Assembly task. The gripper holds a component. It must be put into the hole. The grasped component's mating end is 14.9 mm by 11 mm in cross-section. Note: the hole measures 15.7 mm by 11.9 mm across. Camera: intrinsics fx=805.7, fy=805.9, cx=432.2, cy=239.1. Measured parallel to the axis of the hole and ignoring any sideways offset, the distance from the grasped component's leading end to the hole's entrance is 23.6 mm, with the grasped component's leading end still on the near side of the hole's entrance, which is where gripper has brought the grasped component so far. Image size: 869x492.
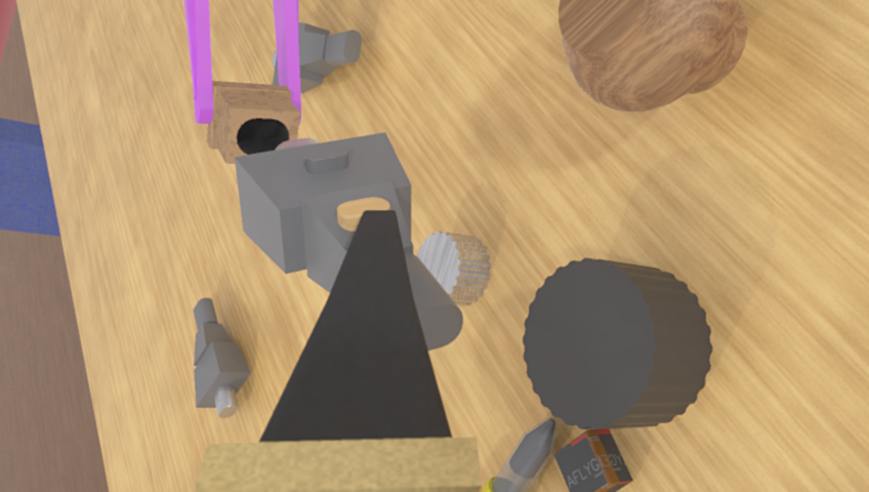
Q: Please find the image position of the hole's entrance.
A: (263, 137)

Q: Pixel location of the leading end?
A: (297, 157)

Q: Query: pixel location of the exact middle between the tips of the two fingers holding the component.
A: (381, 262)

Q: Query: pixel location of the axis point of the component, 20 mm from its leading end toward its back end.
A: (320, 188)

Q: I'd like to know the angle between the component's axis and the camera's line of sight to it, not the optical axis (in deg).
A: 29

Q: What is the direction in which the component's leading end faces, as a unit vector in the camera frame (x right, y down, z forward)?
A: [-0.41, -0.48, 0.78]

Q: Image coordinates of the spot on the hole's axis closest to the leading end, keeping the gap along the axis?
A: (282, 166)

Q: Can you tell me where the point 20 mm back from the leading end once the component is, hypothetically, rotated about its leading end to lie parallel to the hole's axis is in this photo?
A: (318, 184)

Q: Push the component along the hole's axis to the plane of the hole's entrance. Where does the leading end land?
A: (276, 129)

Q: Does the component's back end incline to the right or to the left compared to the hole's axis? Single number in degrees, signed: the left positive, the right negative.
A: -1

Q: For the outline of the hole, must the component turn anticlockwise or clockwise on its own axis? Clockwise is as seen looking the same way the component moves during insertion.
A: clockwise

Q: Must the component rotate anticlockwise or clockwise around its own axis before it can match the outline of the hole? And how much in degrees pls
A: 11° clockwise

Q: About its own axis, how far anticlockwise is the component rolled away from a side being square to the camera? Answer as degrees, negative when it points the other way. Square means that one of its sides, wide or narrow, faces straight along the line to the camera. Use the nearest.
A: -28

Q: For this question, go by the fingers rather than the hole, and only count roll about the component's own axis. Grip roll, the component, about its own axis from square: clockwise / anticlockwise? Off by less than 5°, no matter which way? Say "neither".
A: neither

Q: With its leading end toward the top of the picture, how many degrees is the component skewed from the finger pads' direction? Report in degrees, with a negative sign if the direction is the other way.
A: 2

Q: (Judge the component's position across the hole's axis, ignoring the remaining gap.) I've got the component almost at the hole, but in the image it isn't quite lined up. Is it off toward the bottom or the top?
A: top

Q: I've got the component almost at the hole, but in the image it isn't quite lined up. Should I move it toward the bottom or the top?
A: bottom

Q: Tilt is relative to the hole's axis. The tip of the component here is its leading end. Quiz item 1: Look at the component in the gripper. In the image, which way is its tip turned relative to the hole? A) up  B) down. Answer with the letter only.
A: A

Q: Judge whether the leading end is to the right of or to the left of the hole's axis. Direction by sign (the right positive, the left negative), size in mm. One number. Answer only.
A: 4.3
